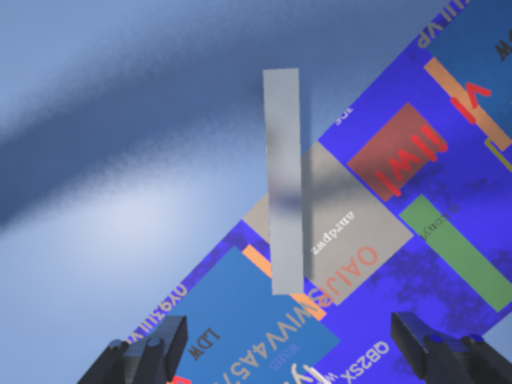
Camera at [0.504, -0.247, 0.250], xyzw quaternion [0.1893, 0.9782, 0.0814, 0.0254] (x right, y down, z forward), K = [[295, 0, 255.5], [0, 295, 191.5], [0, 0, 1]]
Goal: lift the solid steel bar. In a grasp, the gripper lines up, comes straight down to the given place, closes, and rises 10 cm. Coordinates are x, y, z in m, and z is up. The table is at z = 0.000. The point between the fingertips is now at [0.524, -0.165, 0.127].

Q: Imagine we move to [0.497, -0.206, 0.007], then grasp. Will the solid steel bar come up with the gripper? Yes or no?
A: Yes

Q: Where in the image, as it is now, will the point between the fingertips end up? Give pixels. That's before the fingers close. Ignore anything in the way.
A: [288, 184]

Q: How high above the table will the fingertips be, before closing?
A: 0.007 m
